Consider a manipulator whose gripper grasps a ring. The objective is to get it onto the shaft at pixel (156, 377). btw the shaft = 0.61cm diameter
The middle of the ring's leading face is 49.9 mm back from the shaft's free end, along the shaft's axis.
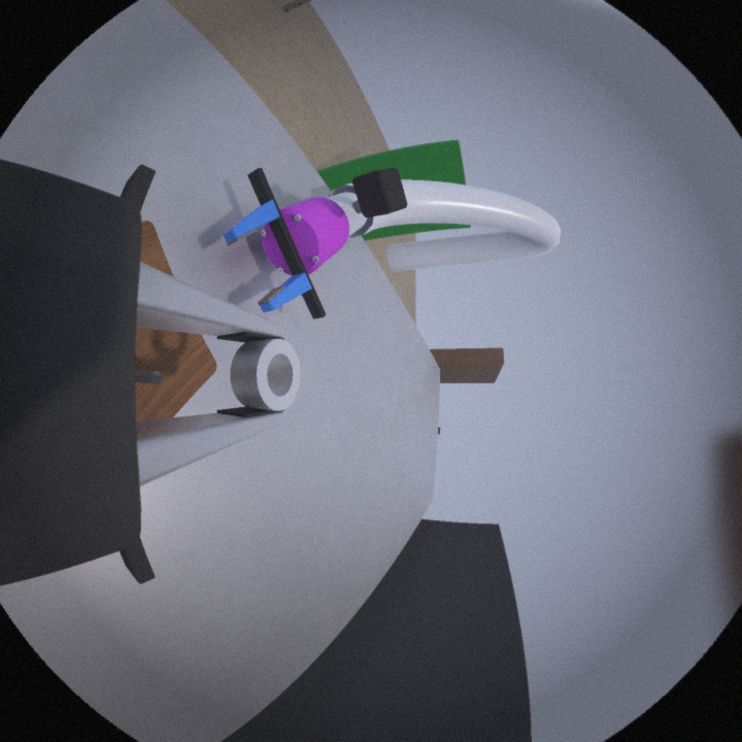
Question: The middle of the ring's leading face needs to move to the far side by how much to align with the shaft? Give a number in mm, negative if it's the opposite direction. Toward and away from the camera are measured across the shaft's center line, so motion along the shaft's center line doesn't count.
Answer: -19
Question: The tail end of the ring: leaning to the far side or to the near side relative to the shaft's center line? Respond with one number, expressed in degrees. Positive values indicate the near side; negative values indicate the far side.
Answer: -2.4
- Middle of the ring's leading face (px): (253, 374)
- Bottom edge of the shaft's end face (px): (156, 384)
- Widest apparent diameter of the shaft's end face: 13 px
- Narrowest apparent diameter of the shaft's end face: 11 px
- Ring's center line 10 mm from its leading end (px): (273, 374)
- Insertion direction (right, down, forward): [-0.93, 0.01, 0.36]
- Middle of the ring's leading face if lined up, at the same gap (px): (215, 378)
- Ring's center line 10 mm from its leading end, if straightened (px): (272, 374)
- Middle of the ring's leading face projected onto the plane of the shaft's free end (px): (188, 374)
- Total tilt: 2.5 degrees
